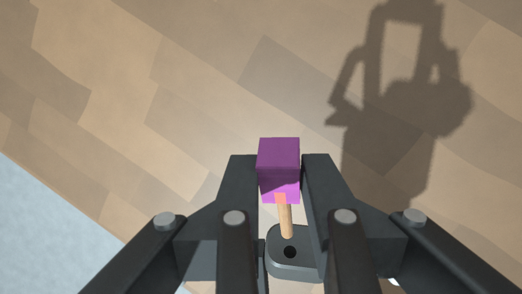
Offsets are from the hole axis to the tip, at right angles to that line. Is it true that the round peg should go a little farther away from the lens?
No
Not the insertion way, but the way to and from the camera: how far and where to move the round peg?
4 mm closer to the camera
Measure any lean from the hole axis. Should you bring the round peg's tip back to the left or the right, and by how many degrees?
The left, 7°
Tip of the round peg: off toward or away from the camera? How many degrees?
Toward, 3°
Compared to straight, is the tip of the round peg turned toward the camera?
Yes
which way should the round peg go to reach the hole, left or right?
right
